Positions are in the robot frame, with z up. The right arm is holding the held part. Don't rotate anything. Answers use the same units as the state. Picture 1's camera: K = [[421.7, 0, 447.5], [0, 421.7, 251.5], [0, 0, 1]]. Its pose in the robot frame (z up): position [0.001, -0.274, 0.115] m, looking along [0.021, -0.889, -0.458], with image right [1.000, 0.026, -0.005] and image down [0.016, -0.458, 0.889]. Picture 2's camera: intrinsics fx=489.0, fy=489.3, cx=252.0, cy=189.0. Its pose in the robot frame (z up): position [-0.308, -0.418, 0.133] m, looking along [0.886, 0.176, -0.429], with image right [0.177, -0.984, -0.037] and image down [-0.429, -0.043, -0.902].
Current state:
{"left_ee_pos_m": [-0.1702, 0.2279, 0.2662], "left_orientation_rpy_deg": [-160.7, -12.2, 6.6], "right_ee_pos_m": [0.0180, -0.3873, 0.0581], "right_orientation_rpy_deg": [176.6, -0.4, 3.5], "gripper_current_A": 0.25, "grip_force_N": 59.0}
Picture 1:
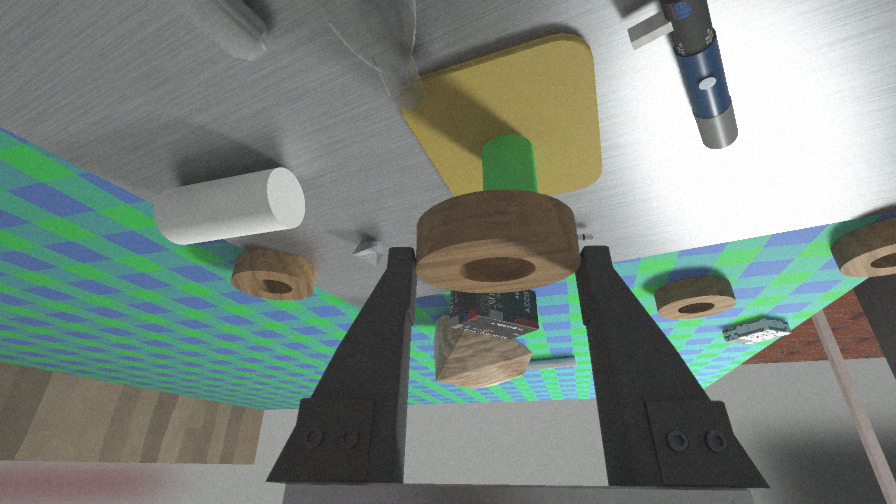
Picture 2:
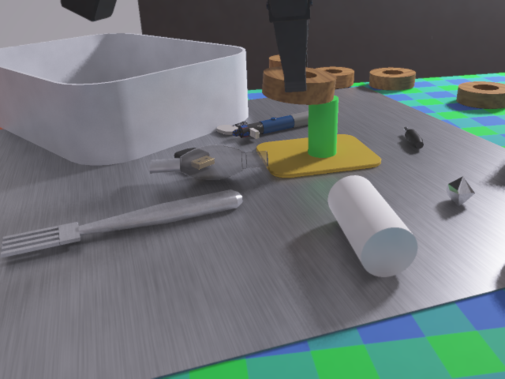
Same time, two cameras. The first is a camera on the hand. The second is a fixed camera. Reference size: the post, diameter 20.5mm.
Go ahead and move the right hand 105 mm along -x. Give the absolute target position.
[-0.0870, -0.3873, 0.0581]

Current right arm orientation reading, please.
[176.6, -0.4, 3.5]
